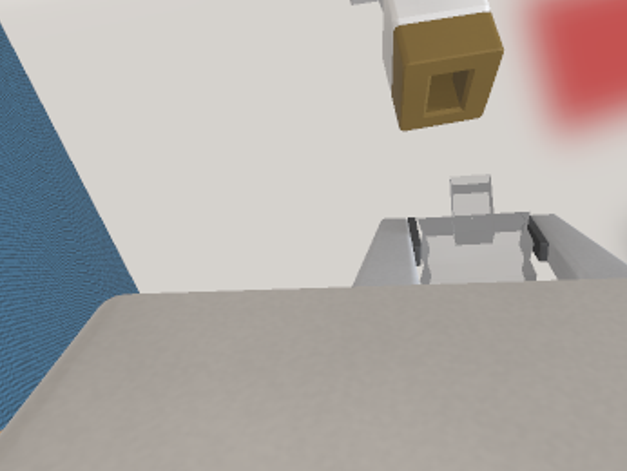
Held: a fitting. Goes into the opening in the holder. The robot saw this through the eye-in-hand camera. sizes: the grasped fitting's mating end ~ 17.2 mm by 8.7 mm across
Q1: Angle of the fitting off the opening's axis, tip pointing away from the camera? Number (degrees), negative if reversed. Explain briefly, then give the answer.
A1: If it were straight, the fitting would be seen about 70° from end-on
It's seen about 76° from end-on
Its back end leans 76 - 70 = 6° further from the camera, so its tip points nearer to the camera
Answer: -6
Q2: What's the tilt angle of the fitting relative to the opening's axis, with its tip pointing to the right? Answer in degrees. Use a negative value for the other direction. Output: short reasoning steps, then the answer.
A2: Tip at [470, 184]
20 mm back along its center line: [476, 273]
If it were straight, that would be at [493, 269]
The difference has a component of 17.7 px to the left
At about 4.65 px/mm, that's 17.7 / 4.65 = 3.8 mm
Its back end leans asin(3.8 / 20) = 11° that way, so its tip points to the right
Answer: 11
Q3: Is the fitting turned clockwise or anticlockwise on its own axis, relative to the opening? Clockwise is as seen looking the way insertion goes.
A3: Anticlockwise
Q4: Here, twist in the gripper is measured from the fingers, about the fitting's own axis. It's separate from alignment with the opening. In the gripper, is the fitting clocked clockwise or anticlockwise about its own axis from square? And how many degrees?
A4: 10° anticlockwise
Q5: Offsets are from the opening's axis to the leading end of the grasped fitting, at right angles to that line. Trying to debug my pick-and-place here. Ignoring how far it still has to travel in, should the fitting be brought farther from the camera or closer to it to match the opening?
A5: Closer
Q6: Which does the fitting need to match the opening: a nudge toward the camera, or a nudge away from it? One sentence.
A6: It needs a nudge toward the camera.
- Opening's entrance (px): [447, 94]
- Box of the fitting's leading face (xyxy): [450, 174, 489, 194]
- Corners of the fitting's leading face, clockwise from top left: [450, 176], [489, 174], [487, 192], [453, 194]
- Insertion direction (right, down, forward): [-0.20, -0.90, 0.38]
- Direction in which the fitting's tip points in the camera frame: [-0.03, -0.96, 0.27]
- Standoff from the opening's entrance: 22.6 mm
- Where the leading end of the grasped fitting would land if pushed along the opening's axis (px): [446, 100]
